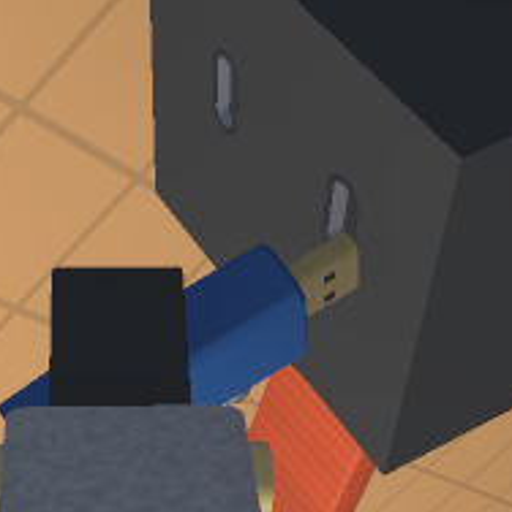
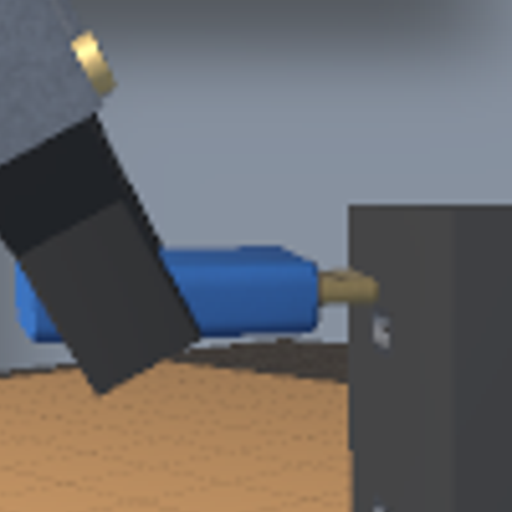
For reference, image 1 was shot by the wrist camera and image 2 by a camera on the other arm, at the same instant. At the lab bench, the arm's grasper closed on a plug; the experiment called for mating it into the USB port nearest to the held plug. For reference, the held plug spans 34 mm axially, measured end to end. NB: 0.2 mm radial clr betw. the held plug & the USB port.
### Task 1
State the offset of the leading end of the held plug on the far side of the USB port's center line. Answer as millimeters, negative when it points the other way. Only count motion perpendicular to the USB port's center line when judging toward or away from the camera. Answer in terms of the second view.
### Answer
-0.4
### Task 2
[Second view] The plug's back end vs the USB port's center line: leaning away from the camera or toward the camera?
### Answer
toward
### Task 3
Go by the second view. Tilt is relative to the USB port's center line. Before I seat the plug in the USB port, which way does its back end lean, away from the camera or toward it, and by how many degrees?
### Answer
Toward the camera, by 11 degrees.
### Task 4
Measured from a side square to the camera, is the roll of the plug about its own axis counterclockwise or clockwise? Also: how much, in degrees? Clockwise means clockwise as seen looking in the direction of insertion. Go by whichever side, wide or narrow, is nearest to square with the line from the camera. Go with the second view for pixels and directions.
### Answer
Unclear from this view: probably between 31° clockwise and 1° clockwise. A closer look or another angle would help.
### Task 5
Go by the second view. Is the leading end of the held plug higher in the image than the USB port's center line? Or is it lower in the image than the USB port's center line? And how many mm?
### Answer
4.6 mm higher
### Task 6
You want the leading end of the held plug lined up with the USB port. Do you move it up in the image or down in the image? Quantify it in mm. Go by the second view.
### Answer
4.6 mm down
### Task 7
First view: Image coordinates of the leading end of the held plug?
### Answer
(352, 258)
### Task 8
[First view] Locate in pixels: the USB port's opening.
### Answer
(339, 218)
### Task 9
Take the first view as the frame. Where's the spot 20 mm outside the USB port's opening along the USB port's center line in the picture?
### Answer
(151, 305)
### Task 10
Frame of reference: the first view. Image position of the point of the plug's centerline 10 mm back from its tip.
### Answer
(258, 315)
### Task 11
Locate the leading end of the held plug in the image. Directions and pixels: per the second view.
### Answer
(363, 286)
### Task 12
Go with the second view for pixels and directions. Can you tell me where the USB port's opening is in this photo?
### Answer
(381, 331)
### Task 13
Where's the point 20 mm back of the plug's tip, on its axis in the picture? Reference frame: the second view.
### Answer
(171, 292)
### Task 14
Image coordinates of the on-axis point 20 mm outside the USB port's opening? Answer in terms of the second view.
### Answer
(184, 335)
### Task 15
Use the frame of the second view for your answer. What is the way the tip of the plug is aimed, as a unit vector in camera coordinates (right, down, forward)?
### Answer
[0.86, -0.03, 0.50]
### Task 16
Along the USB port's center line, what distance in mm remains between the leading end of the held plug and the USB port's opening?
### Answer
1.8 mm
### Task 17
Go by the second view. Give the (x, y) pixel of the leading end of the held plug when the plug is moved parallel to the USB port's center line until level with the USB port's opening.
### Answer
(381, 286)
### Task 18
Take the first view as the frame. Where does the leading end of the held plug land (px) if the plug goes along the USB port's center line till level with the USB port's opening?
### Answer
(369, 250)
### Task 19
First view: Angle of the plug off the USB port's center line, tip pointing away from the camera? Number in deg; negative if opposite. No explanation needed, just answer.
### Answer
-9
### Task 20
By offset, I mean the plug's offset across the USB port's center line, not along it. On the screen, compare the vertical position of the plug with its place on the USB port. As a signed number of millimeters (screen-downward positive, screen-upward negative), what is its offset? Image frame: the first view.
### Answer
+3.8 mm
